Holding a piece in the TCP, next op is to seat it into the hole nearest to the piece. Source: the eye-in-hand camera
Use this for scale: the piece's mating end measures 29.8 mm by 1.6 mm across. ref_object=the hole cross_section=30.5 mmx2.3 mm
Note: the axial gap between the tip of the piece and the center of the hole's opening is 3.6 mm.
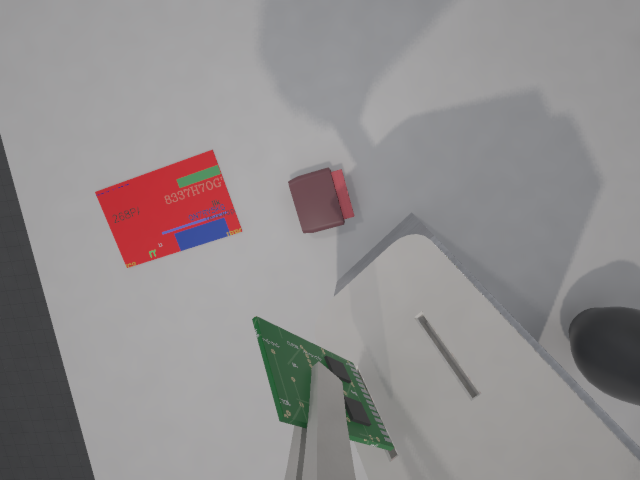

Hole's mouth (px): (372, 409)
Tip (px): (370, 402)
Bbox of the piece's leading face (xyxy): [350, 363, 395, 451]
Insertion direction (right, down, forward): [0.65, 0.48, 0.59]
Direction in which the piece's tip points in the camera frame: [0.63, 0.48, 0.62]
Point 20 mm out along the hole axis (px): (332, 394)
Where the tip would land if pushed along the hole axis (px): (376, 405)
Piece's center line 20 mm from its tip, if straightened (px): (329, 386)
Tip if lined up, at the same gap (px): (365, 406)

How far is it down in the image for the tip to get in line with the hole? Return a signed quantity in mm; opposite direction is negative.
1.5

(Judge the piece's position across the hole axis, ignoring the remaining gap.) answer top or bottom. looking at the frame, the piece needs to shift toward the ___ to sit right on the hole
bottom

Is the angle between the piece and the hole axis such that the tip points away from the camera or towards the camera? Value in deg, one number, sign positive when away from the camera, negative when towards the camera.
2

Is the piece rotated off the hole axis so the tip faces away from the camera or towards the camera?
Away

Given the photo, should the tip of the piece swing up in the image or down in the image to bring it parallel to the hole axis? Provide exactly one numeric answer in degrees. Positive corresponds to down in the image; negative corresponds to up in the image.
0

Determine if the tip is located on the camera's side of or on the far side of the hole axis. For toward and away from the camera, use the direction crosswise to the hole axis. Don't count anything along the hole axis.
Camera's side

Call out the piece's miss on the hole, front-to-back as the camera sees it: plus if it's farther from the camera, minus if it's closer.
-1.4 mm
